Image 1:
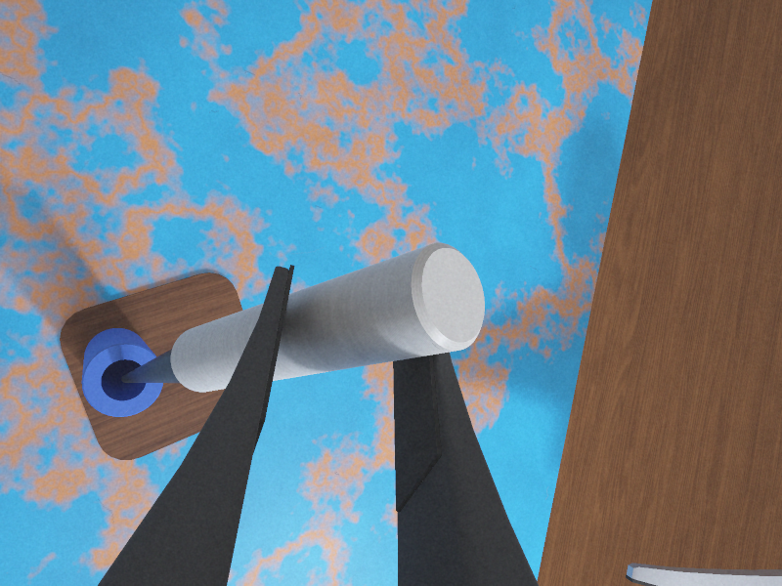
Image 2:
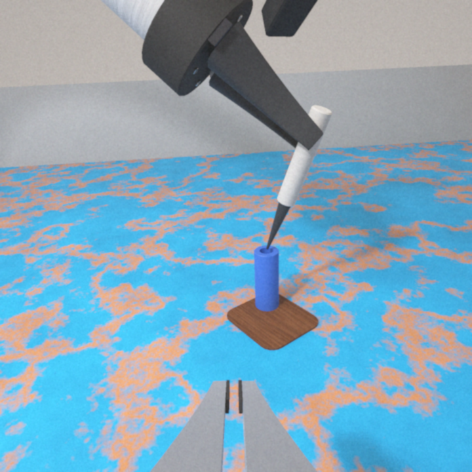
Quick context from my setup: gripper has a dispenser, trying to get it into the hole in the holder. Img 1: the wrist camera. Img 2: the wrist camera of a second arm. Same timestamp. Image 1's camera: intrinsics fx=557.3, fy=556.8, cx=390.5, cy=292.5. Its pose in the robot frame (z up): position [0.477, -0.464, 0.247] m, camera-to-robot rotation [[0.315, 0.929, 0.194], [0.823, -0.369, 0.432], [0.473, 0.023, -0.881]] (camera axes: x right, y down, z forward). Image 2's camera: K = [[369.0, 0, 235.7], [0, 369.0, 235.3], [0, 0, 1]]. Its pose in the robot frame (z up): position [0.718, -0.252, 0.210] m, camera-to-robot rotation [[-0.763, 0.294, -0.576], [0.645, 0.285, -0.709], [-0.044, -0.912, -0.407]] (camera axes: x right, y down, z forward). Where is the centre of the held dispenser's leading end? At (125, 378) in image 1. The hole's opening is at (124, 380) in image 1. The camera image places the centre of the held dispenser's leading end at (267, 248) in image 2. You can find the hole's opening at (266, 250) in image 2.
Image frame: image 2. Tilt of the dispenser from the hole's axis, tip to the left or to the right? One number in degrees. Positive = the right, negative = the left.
-18.0
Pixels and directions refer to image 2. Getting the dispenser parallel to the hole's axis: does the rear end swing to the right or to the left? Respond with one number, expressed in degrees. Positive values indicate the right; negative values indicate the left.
-18.0
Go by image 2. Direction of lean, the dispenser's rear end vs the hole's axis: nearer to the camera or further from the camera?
nearer
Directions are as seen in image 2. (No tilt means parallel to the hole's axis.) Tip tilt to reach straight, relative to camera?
10.3° toward the camera.
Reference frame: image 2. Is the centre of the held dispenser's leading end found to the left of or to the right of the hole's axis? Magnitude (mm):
1 mm right
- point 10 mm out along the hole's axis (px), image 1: (126, 385)
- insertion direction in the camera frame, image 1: [-0.47, -0.02, 0.88]
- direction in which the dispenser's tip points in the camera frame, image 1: [-0.69, 0.20, 0.70]
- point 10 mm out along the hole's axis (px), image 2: (266, 240)
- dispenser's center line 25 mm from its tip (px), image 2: (275, 226)
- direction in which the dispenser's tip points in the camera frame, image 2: [-0.26, 0.79, 0.56]
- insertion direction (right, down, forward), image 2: [0.04, 0.91, 0.41]
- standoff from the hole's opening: 2 mm
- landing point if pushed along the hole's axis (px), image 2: (267, 250)
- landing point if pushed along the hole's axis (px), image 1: (125, 377)
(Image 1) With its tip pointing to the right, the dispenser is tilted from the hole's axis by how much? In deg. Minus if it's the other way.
-16.2
